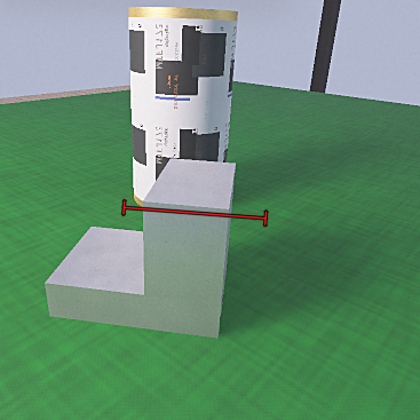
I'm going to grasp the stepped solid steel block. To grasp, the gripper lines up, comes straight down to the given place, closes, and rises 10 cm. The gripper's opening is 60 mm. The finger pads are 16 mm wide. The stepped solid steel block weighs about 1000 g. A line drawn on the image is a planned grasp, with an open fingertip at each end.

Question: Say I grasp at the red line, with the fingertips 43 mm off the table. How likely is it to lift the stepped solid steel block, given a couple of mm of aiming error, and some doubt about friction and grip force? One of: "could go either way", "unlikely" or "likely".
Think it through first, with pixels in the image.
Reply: Open fingertips: [123, 207] and [265, 218]
Way in: clear.
The fingers overlap it by 15 mm from their tips.
Width at the pads: 30 mm
Once gripped, the pads press on it head-on.
Weight: about 1000 g
Center of mass: [168, 250], 11 mm horizontally from the middle of where it's gripped
The pads can hold that.
Answer: likely
